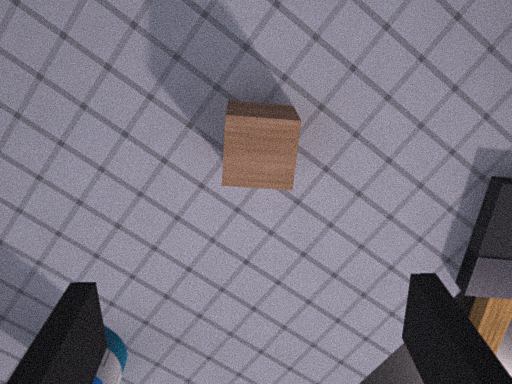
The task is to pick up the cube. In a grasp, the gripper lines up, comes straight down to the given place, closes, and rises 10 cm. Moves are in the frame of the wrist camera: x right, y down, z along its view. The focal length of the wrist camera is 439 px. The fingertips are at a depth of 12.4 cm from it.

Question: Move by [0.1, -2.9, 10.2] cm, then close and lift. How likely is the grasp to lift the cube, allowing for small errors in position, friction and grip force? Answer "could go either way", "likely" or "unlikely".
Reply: unlikely
